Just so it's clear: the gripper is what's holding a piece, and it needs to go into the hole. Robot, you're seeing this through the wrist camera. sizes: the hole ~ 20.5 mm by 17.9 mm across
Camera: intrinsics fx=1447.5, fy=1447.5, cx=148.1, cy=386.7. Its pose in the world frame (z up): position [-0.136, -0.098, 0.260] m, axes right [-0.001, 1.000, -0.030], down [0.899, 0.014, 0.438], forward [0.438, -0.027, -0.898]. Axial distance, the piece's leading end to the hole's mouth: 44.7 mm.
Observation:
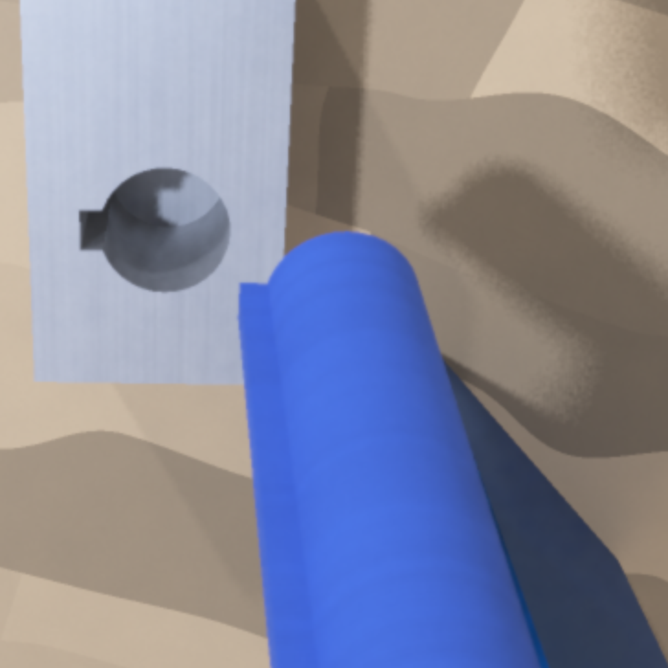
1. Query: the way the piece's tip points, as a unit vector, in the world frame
[-0.12, -0.02, -0.99]
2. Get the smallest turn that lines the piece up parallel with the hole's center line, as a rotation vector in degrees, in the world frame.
[1, -7, 0]
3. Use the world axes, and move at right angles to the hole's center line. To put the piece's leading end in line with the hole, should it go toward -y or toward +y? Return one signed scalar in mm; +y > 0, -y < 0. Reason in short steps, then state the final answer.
Move to the right ≈ -20.2 mm, along [-0.10, 1.00, 0.00]
Move away from the viewer ≈ 6.8 mm, along [1.00, 0.10, 0.00]
y: -20.2 × 1.0 + 6.8 × 0.1 = -19.5 mm
So: -19.5
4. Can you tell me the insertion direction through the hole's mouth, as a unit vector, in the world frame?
[0.00, 0.00, -1.00]
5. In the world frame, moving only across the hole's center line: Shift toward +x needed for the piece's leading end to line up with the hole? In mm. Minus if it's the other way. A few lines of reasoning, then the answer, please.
Move to the right ≈ -20.2 mm, along [-0.10, 1.00, 0.00]
Move away from the viewer ≈ 6.8 mm, along [1.00, 0.10, 0.00]
x: -20.2 × -0.1 + 6.8 × 1.0 = 8.8 mm
So: 8.8
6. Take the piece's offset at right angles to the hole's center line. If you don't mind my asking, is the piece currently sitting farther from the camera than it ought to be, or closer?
closer
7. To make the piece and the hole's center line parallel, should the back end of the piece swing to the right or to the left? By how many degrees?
1 degree left
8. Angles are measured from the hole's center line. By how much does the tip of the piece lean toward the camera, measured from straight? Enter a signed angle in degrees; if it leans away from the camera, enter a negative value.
7°
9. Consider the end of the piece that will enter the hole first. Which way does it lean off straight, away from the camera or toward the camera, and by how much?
Toward the camera, 7°
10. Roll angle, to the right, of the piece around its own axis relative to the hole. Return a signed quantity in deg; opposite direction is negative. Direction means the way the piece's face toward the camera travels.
0
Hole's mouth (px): (164, 231)
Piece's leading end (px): (340, 299)
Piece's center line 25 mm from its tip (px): (370, 434)
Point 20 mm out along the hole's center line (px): (161, 286)
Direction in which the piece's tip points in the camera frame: [0.01, -0.54, 0.84]
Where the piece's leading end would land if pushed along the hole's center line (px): (310, 170)
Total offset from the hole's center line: 21.3 mm
